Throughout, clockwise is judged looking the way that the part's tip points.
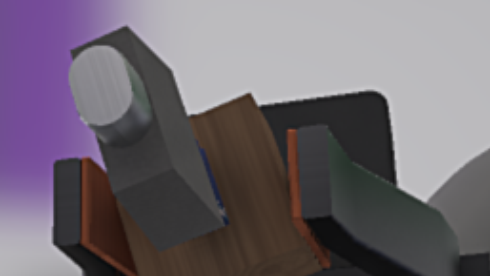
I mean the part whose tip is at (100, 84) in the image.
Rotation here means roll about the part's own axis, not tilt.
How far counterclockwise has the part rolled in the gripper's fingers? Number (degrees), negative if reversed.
-16
